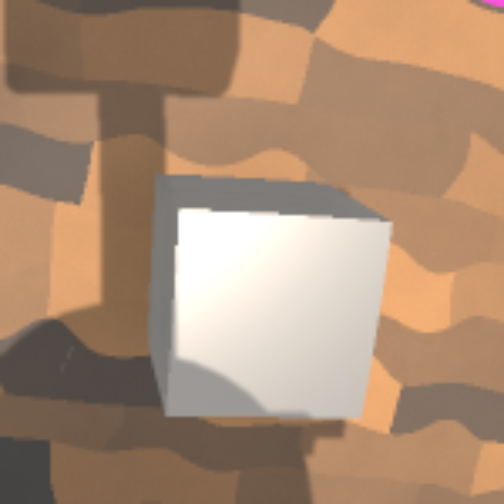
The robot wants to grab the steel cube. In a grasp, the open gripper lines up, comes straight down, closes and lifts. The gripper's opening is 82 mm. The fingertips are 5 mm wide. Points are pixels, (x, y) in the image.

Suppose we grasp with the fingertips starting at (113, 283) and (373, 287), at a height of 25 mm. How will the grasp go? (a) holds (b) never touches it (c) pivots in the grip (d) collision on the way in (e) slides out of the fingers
a
